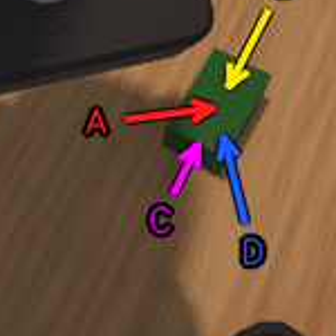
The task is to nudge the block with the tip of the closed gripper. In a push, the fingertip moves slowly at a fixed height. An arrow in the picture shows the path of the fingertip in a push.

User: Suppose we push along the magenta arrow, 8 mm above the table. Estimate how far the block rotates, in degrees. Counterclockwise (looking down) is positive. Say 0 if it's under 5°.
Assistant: 0
